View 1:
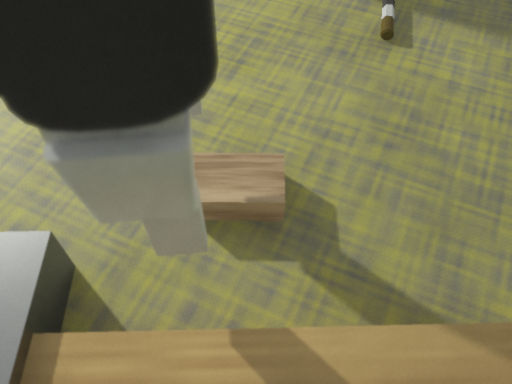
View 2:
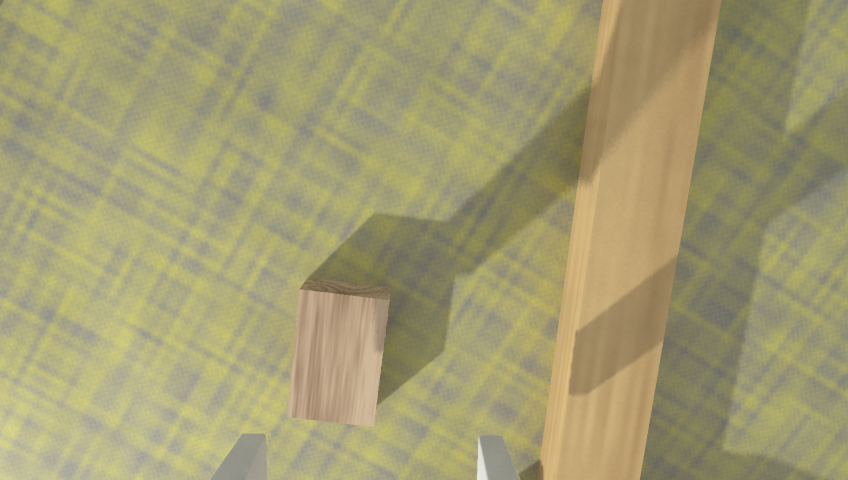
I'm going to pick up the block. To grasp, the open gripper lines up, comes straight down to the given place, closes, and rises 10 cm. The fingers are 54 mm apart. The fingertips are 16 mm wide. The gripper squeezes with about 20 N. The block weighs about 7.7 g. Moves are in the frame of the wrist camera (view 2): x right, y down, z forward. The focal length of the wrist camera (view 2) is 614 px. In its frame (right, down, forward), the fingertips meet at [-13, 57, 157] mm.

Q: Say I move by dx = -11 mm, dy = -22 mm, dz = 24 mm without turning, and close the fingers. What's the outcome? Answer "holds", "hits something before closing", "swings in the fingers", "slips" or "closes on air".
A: holds
